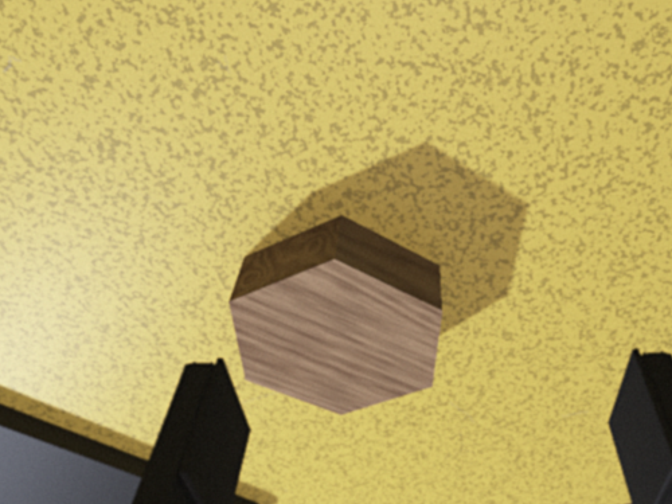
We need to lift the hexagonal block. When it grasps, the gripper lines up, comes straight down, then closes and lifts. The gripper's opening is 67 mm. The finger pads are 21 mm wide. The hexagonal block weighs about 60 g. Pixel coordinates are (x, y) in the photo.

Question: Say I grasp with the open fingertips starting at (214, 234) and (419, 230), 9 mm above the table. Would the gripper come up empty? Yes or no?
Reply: Yes
